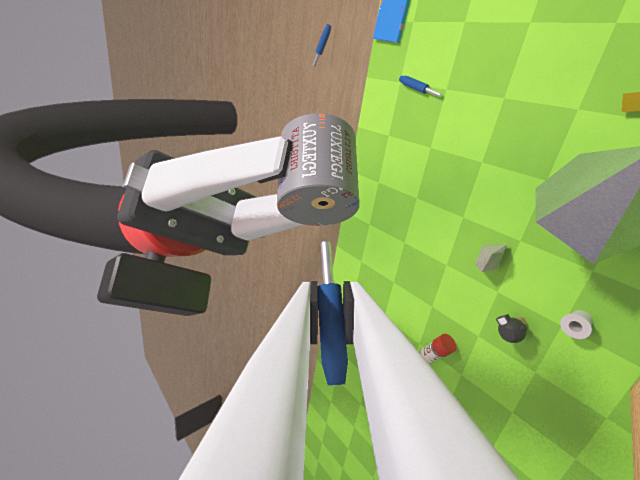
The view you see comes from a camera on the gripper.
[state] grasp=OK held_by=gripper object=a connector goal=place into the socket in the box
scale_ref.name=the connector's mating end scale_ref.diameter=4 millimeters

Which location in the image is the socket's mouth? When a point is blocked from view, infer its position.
(323, 203)
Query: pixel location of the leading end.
(325, 242)
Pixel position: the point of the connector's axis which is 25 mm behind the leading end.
(330, 305)
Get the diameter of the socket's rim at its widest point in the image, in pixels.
10
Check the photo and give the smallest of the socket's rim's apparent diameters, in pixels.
5
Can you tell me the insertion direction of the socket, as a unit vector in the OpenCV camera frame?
[0.00, -0.91, 0.41]
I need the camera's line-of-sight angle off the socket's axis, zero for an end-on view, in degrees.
60
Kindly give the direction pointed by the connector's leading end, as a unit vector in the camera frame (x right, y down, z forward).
[-0.06, -0.92, 0.40]
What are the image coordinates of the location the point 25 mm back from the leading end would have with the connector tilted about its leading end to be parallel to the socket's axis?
(326, 304)
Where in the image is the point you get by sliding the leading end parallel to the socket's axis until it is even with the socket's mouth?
(325, 203)
